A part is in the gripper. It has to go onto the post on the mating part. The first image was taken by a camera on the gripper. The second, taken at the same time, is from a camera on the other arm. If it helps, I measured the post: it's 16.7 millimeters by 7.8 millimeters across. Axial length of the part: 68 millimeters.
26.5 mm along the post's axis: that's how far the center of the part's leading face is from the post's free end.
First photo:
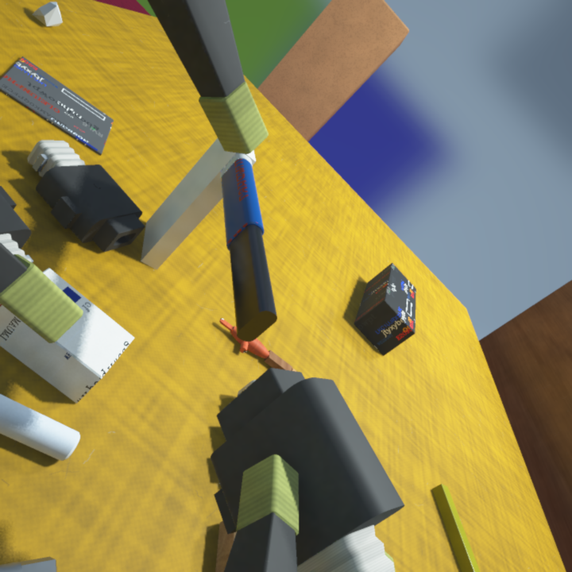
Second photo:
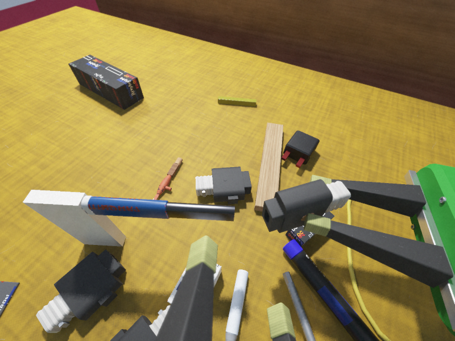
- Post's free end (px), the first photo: (256, 326)
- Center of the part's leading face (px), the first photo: (259, 393)
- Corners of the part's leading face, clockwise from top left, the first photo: (214, 415), (269, 366), (302, 371), (250, 416)
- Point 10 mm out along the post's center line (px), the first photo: (259, 348)
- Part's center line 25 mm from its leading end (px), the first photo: (293, 468)
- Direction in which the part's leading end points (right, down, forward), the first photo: [-0.42, -0.73, 0.54]
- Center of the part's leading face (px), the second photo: (266, 216)
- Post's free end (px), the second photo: (234, 213)
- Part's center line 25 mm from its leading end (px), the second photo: (294, 208)
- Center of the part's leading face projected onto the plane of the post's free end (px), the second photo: (234, 215)
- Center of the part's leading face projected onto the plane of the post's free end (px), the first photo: (251, 331)
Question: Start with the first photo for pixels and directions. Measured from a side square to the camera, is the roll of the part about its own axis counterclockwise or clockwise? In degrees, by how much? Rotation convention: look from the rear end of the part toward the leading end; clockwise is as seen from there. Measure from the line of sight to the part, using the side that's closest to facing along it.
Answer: 34° counterclockwise
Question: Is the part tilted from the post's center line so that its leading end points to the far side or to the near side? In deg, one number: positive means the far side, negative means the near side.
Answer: -12
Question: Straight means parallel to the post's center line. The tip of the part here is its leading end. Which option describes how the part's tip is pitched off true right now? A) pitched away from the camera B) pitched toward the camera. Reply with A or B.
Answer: B
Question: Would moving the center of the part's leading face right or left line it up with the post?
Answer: Right
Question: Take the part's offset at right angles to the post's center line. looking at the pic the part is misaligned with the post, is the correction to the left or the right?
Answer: to the right
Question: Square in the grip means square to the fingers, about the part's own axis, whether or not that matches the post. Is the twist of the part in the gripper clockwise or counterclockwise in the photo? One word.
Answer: counterclockwise
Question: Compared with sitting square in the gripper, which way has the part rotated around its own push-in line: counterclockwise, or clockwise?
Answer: It has rotated counterclockwise, by 10 degrees.
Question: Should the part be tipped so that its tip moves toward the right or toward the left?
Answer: Its tip should move toward the right.
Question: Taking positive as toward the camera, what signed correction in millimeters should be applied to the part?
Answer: +2.3 mm
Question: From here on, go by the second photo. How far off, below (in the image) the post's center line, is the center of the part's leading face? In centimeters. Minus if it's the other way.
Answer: +0.11
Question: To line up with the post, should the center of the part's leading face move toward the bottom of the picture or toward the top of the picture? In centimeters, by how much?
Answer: 0.11 cm up
